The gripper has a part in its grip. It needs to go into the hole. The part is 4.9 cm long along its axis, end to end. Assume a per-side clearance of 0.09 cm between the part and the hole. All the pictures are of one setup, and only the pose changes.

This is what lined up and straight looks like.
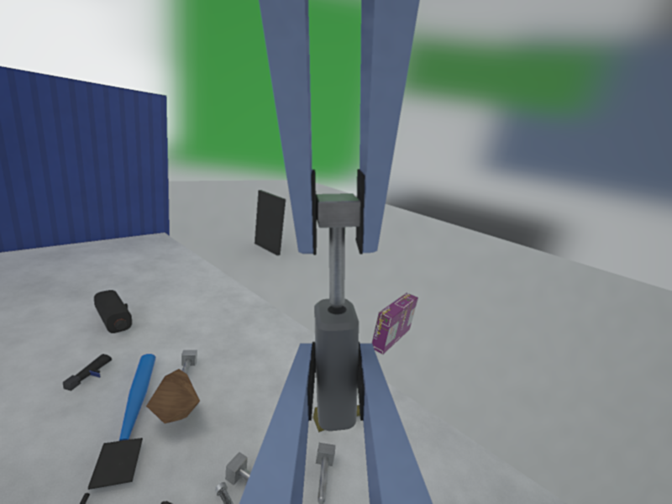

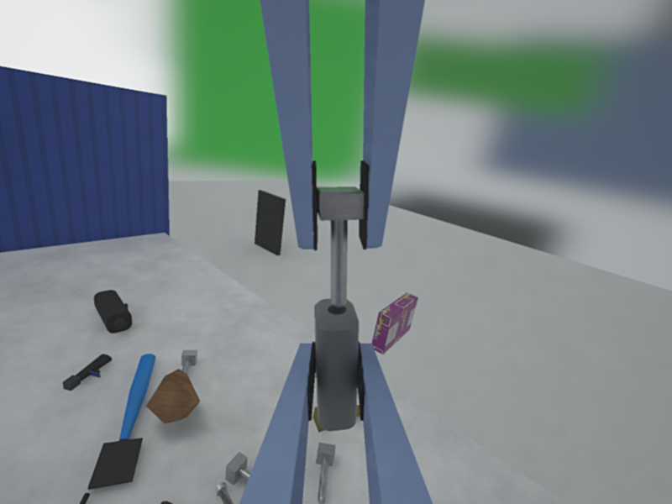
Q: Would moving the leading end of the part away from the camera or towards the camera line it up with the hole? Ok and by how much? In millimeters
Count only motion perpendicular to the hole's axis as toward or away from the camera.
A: 6.3 mm away

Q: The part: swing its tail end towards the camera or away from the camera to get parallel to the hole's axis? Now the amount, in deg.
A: 2.3° towards

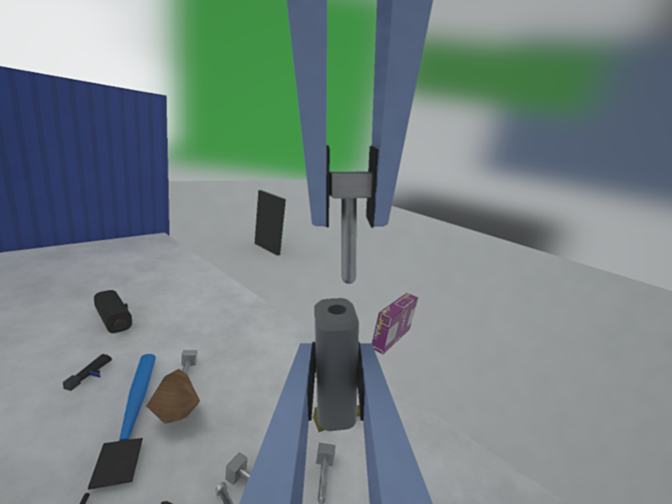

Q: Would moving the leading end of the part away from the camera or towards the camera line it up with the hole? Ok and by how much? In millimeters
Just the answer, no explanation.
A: 6.0 mm towards

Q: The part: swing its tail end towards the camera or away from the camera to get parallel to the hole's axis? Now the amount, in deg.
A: 5.6° towards

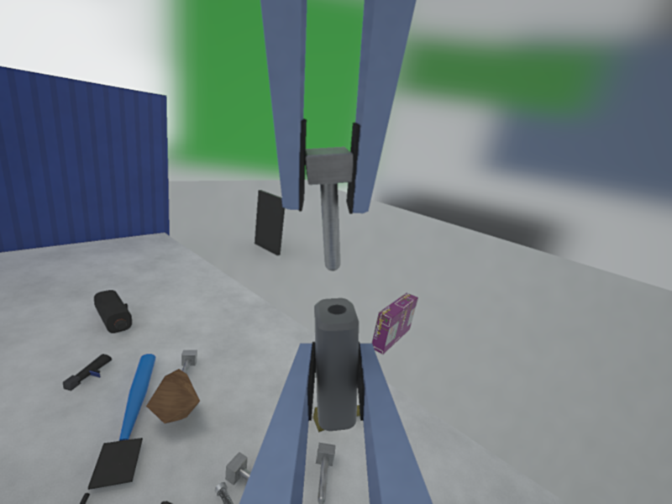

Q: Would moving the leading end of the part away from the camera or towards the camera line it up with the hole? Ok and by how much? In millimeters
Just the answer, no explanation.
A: 0.1 mm away

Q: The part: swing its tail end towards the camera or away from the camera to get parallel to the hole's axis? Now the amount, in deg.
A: 5.1° away

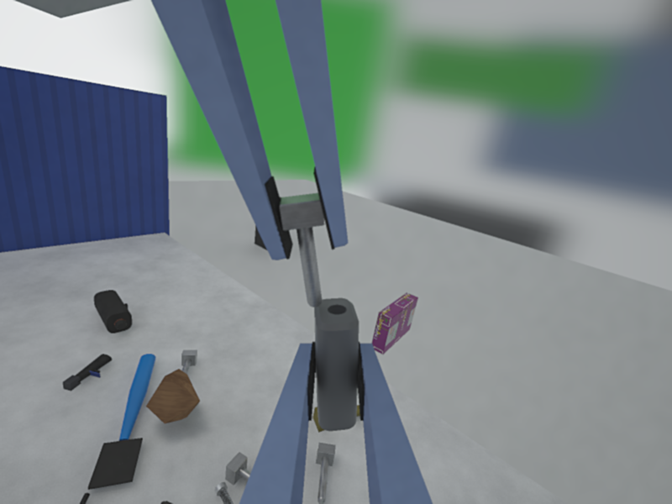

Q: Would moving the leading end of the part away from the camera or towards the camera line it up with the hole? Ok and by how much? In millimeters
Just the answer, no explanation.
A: 1.9 mm towards

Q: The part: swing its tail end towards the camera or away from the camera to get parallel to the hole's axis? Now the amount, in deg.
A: 0.1° away
